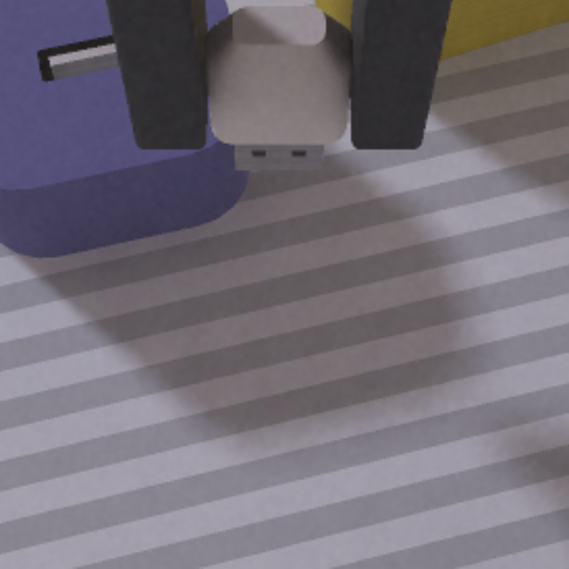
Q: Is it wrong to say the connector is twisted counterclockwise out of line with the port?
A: Yes
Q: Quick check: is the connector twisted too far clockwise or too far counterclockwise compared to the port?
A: clockwise
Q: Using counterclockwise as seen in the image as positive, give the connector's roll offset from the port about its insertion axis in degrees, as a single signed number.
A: -13
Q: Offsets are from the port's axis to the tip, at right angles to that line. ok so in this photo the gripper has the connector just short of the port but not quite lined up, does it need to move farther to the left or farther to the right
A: farther to the left
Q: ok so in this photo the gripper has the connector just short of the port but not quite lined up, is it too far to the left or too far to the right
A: too far to the right
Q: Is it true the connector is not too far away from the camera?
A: Yes
